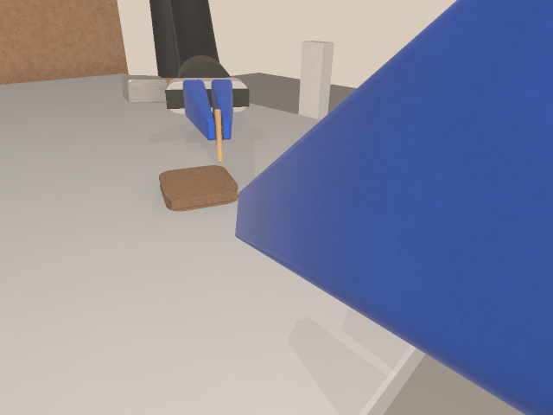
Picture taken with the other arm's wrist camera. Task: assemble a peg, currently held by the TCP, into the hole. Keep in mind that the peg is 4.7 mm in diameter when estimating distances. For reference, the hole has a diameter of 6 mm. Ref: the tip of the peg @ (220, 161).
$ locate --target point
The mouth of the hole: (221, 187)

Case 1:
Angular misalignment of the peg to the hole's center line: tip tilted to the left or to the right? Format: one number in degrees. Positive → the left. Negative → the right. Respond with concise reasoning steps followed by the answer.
Tip at (220, 161)
30 mm back along its center line: (218, 126)
If it were straight, that would be at (218, 126)
The difference has a component of 0.0 px to the left
At about 1.24 px/mm, that's 0.0 / 1.24 = 0.0 mm
Its back end leans asin(0.0 / 30) = 0° that way
=> 0

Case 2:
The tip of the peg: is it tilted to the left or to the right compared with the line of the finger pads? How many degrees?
0 degrees
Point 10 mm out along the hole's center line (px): (221, 176)
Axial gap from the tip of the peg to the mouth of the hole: 23.3 mm
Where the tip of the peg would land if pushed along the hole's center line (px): (221, 186)
